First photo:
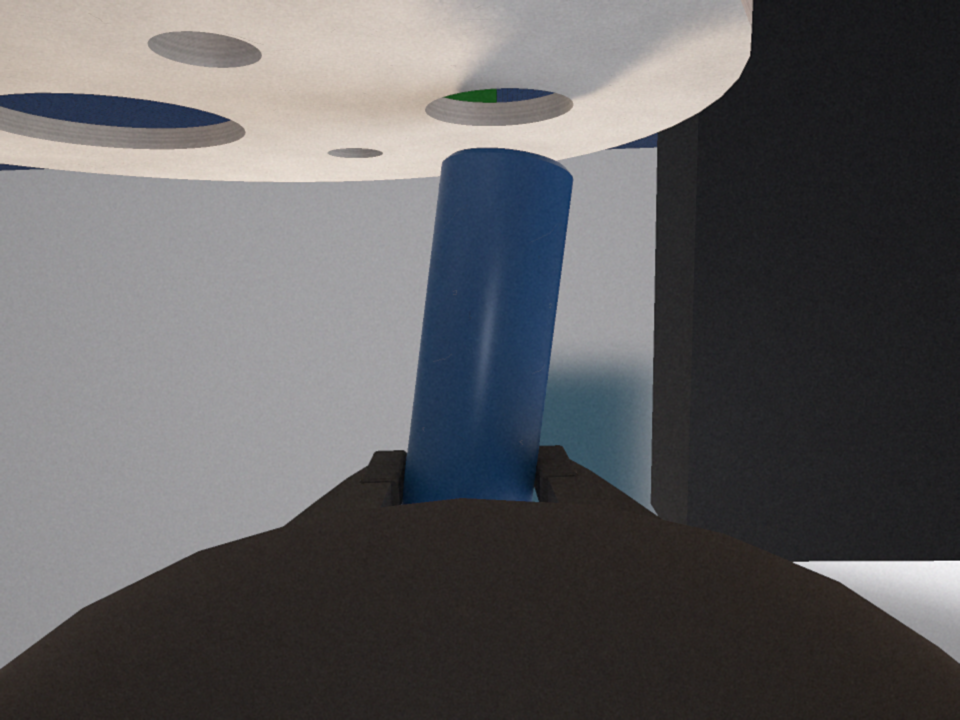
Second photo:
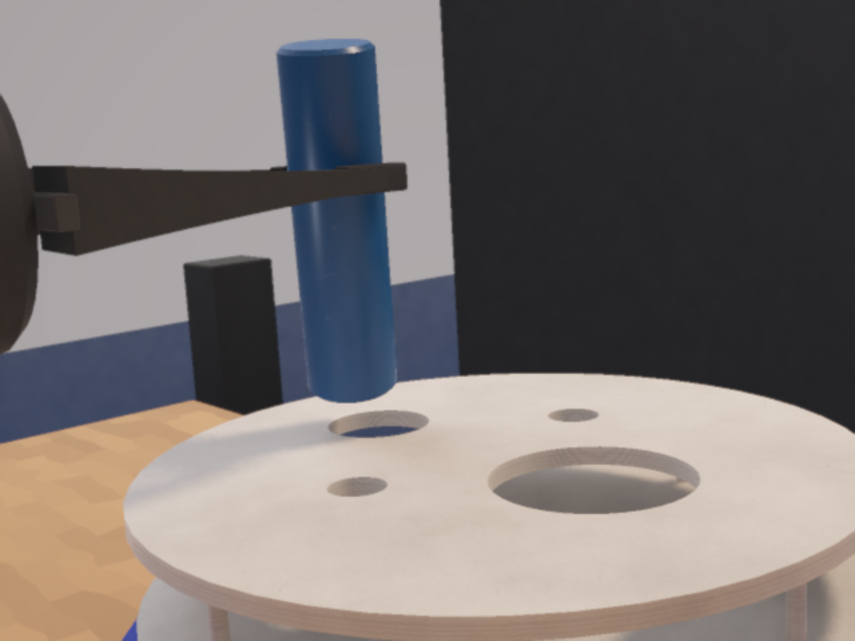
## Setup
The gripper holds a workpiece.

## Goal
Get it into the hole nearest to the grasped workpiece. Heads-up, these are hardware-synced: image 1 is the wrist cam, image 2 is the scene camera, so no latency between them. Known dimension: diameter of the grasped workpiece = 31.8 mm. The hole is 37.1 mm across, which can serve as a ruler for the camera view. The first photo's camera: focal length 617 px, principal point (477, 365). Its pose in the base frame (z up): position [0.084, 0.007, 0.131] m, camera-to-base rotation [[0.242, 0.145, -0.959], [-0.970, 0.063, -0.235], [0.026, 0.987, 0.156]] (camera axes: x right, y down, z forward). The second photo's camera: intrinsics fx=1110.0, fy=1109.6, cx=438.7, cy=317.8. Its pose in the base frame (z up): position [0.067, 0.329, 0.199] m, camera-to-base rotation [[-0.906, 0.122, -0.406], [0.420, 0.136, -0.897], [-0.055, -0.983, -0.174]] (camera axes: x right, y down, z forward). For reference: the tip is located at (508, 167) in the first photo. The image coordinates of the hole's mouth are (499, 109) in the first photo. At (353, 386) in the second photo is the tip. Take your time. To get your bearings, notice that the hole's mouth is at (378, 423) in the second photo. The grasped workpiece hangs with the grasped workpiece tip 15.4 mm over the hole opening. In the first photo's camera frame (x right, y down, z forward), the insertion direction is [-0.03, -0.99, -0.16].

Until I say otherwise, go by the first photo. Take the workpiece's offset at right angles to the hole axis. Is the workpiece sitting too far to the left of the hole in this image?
No

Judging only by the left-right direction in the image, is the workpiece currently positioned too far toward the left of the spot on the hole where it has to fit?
No

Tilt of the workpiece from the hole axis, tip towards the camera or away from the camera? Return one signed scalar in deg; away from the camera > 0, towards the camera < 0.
7

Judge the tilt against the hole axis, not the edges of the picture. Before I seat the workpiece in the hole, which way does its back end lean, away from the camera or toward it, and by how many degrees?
Toward the camera, by 7 degrees.

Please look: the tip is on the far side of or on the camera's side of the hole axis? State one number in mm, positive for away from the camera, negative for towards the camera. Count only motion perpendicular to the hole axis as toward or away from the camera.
-8.9
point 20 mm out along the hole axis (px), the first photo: (500, 191)
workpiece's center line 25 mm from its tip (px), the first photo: (495, 270)
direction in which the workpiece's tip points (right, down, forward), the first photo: [0.12, -0.99, -0.05]
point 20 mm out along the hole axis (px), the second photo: (375, 369)
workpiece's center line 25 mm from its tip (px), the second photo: (347, 321)
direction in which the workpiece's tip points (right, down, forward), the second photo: [0.05, 0.93, 0.35]
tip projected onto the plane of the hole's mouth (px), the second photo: (356, 427)
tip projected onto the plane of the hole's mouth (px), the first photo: (506, 99)

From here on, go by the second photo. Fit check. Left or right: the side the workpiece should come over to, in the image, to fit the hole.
Right

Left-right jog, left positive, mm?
-8.3 mm

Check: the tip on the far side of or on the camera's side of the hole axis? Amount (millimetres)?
3.8 mm to the camera's side

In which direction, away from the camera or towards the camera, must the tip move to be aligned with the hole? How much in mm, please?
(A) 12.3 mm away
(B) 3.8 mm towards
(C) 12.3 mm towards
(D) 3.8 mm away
D
